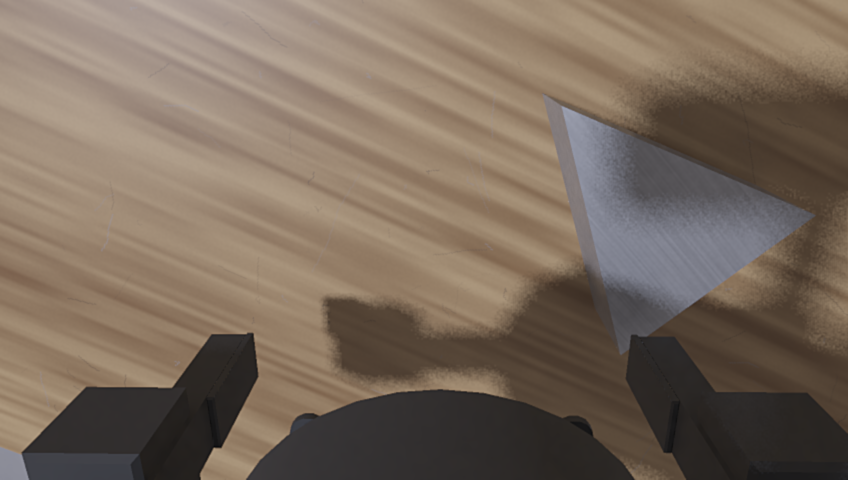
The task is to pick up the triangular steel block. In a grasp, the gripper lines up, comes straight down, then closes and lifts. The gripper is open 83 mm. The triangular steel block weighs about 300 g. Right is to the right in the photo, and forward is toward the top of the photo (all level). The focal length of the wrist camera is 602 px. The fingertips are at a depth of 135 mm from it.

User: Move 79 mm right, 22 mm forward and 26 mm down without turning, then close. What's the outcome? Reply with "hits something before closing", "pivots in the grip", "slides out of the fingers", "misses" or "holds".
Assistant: hits something before closing

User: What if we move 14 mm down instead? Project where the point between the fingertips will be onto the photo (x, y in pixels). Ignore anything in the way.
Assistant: (440, 326)
